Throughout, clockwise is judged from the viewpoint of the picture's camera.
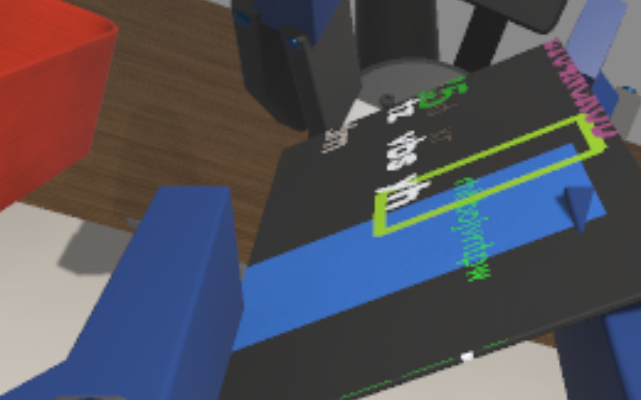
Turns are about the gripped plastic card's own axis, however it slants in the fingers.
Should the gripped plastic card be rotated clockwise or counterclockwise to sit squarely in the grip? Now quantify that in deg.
23° clockwise
